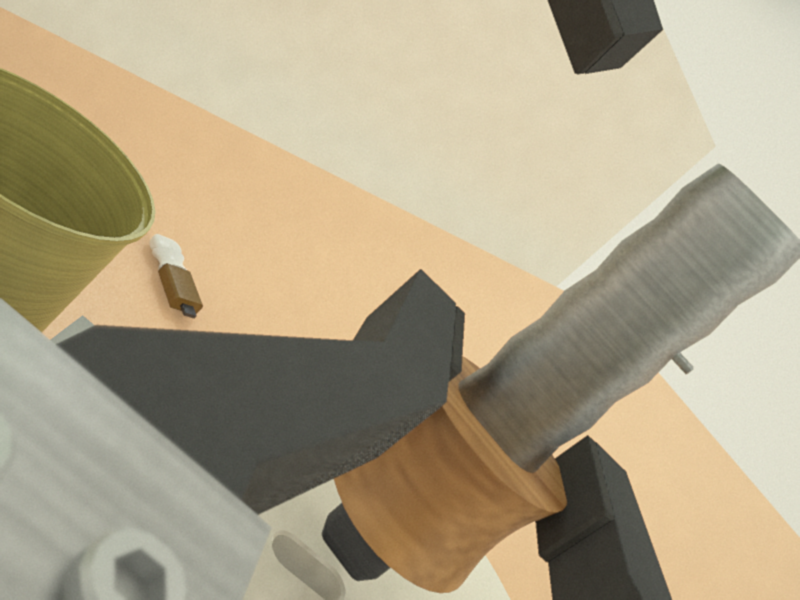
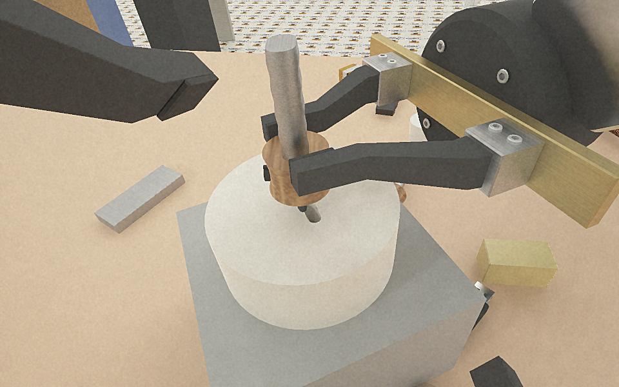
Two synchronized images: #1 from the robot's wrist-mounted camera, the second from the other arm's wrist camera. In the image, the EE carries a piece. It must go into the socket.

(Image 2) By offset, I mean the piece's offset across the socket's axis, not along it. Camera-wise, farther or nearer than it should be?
Farther
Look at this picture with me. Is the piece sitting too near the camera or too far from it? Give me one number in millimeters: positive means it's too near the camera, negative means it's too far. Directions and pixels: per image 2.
-2 mm
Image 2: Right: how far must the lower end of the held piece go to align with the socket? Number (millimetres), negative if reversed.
3
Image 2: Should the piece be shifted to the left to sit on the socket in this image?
No
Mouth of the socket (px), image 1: (309, 566)
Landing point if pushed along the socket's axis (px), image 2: (303, 209)
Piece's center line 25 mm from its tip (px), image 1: (475, 443)
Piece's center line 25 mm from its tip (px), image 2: (296, 157)
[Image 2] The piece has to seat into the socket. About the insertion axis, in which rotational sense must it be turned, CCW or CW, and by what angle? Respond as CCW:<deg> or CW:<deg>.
CCW:23
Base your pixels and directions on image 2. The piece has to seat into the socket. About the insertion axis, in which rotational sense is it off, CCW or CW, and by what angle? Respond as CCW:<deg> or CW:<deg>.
CW:23
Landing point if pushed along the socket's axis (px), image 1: (327, 566)
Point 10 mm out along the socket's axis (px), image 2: (309, 194)
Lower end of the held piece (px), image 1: (342, 554)
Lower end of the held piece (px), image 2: (303, 204)
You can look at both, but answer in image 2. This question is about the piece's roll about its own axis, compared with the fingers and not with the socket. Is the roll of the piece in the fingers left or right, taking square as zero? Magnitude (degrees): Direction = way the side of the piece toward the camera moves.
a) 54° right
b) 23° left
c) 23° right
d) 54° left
b
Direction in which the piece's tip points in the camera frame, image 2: [0.08, 0.72, 0.69]
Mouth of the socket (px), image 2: (311, 212)
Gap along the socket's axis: 3 mm
